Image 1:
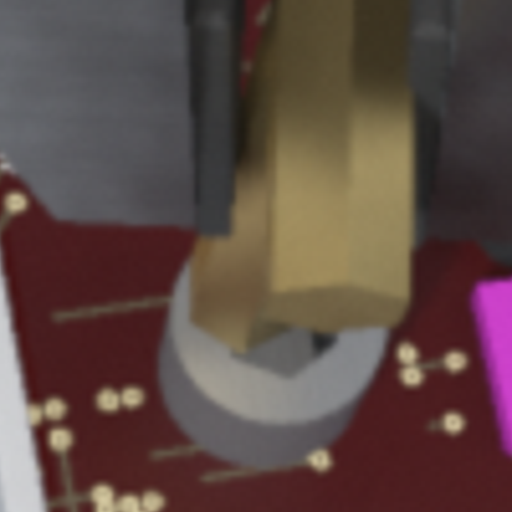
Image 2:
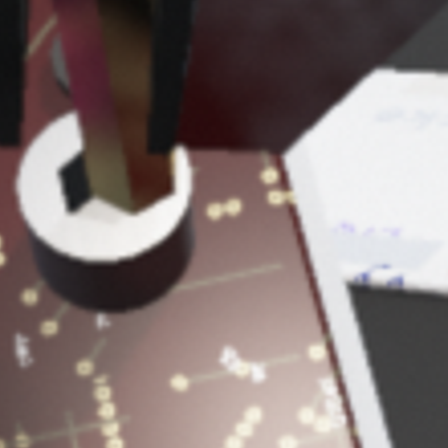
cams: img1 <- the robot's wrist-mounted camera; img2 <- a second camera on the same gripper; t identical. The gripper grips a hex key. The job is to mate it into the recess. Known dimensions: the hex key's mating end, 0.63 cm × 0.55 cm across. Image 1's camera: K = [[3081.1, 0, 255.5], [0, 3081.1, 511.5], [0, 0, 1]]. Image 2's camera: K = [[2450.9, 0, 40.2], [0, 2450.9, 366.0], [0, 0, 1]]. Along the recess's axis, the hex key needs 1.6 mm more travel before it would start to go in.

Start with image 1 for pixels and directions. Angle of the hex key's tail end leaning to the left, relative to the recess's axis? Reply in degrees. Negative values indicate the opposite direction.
-0.9
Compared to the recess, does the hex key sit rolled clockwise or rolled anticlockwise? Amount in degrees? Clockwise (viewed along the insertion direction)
12.5° clockwise
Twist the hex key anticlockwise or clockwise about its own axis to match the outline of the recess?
anticlockwise
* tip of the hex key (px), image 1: x=241, y=298
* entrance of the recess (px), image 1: x=279, y=319
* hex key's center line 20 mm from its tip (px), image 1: x=292, y=158
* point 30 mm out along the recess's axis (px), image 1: x=357, y=103
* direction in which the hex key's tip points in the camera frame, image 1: [-0.12, 0.25, 0.96]
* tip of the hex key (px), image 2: x=135, y=176
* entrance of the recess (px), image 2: x=103, y=182
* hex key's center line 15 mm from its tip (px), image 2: x=115, y=60
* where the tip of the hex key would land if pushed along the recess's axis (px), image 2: x=136, y=188
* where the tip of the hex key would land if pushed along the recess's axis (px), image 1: x=238, y=308
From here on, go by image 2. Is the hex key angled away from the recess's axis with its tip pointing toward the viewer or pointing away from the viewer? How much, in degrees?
0.0°
